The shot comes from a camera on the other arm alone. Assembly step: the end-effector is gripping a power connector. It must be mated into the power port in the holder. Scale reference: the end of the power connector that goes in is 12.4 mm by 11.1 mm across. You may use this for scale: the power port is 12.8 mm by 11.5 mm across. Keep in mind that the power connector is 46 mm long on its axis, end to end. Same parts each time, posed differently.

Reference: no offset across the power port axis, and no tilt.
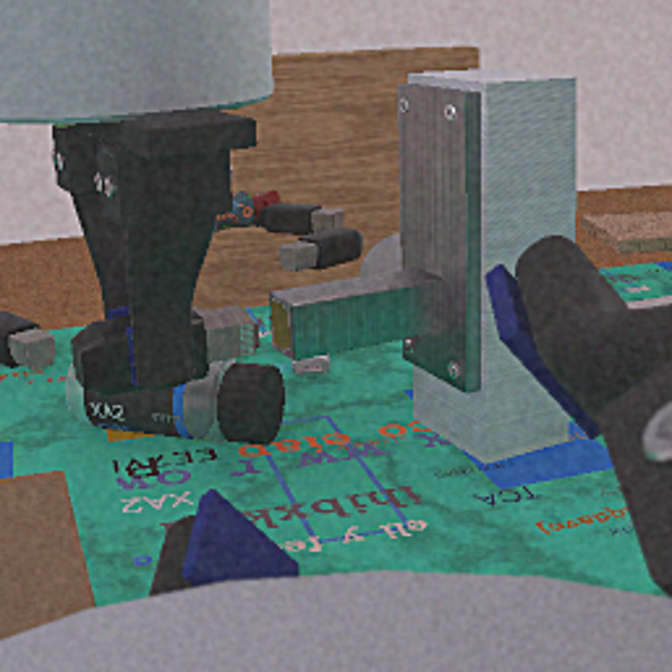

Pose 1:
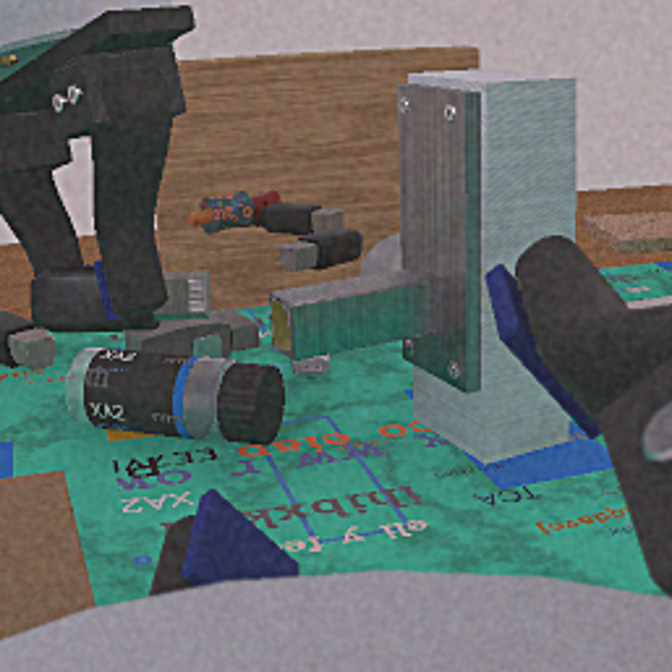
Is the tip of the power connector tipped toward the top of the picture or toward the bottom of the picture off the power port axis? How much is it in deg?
down, 7.8°

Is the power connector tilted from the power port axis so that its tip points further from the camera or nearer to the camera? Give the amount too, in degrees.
nearer, 25.8°

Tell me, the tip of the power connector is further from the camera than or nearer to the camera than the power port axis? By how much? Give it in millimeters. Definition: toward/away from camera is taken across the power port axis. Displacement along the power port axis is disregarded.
nearer, 3 mm

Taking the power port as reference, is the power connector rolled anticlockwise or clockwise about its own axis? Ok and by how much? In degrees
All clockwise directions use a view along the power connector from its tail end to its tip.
anticlockwise, 15.2°
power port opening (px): (281, 326)
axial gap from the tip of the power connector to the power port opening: 20 mm

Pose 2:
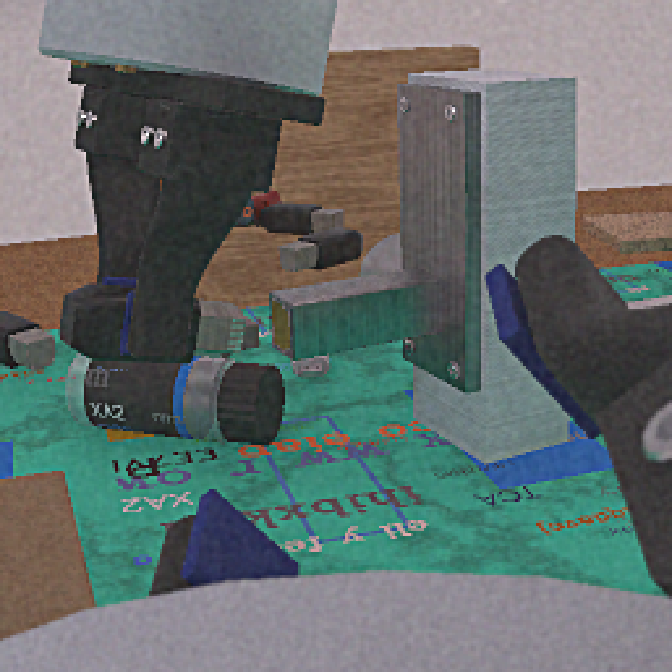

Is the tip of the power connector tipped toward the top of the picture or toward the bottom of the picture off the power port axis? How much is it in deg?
down, 11.9°

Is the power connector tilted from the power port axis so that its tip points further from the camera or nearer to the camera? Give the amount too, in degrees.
further, 8.4°

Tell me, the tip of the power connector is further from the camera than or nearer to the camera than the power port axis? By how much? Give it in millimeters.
nearer, 1 mm

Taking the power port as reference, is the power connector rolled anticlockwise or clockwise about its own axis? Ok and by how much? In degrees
0.0°
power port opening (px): (281, 326)
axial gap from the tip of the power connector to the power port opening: 13 mm

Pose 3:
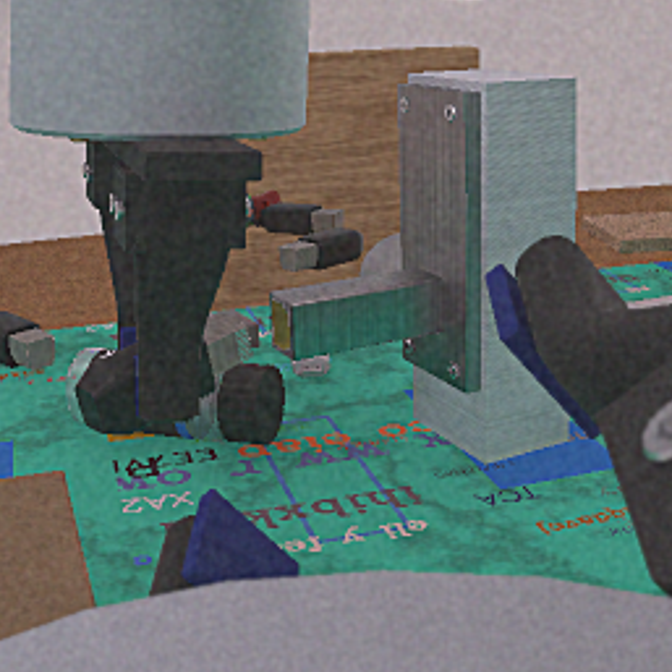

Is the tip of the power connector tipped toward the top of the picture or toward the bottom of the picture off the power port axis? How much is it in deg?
up, 13.5°

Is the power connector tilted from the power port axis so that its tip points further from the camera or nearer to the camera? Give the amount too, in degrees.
further, 11.3°

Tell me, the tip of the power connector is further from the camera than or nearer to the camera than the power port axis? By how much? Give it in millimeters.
nearer, 2 mm

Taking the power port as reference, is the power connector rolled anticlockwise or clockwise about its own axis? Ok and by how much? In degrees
0.0°
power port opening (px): (281, 326)
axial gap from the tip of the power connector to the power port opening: 13 mm

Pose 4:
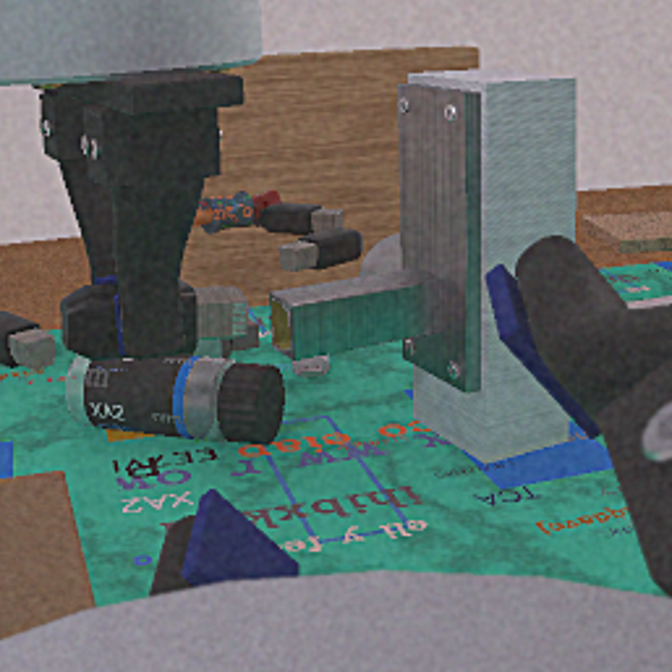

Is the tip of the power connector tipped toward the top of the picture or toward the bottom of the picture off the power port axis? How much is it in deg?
down, 6.0°

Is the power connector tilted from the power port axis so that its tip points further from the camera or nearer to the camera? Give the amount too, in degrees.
nearer, 1.5°

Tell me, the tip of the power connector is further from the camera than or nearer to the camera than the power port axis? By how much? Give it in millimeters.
nearer, 5 mm

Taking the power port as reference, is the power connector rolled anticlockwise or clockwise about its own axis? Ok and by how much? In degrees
anticlockwise, 1.6°
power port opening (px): (281, 326)
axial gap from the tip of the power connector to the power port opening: 12 mm
